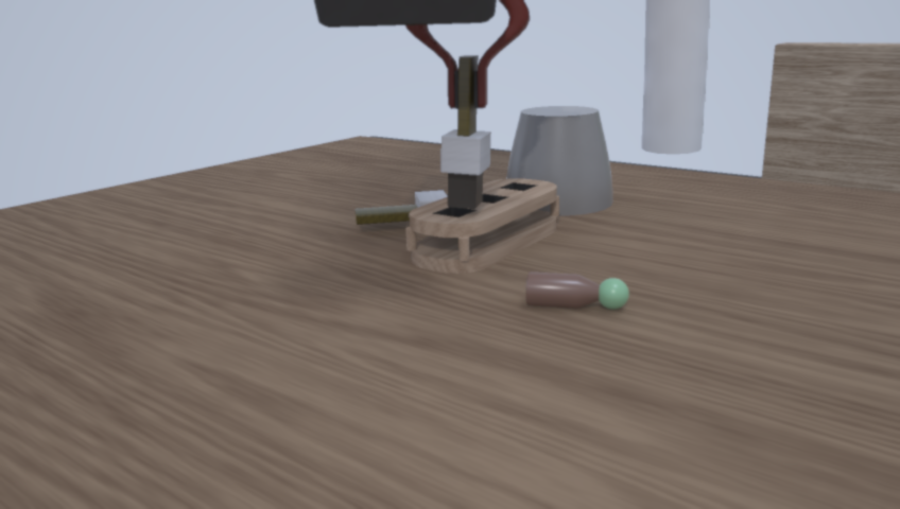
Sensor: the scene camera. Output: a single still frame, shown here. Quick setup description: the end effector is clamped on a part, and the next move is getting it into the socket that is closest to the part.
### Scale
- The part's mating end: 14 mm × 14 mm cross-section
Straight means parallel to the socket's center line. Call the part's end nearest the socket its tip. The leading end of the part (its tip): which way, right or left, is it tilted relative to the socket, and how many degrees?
Left, 3°
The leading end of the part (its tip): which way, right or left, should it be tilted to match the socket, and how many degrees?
Right, 3°
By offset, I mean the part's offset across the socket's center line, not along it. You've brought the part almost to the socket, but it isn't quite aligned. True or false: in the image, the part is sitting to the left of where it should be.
False
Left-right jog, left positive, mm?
5.2 mm
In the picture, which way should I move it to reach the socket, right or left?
left
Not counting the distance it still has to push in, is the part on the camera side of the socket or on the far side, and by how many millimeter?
On the camera side, 5.0 mm.
